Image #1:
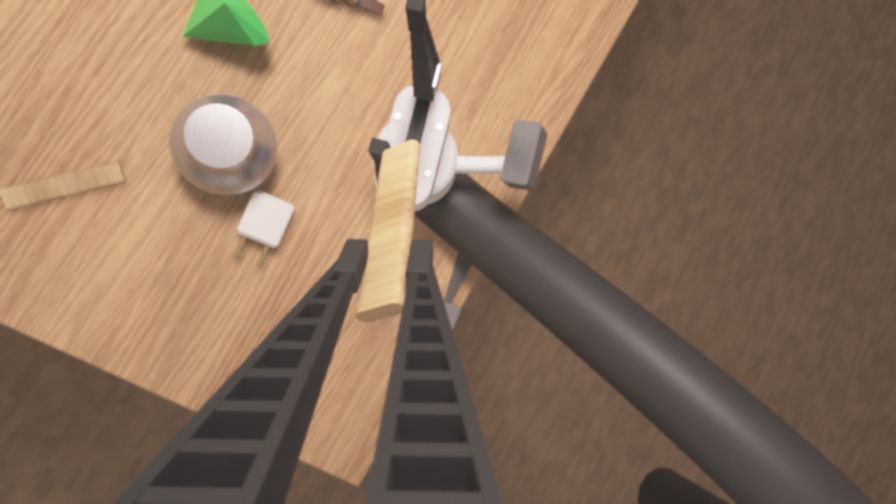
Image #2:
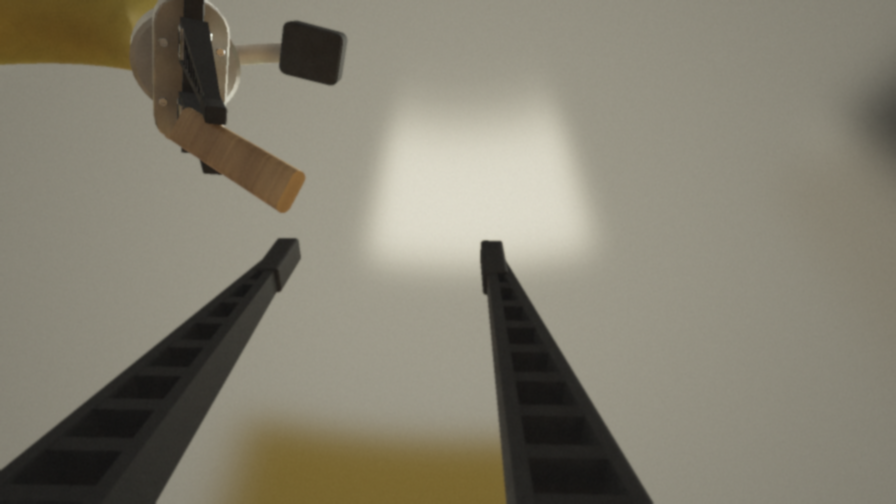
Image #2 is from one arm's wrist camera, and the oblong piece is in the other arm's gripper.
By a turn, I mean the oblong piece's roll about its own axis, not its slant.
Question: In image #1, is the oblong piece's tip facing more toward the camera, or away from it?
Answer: away
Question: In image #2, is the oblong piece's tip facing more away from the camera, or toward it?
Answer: toward
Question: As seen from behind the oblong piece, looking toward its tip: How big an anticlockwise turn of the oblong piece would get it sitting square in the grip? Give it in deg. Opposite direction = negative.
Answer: -26
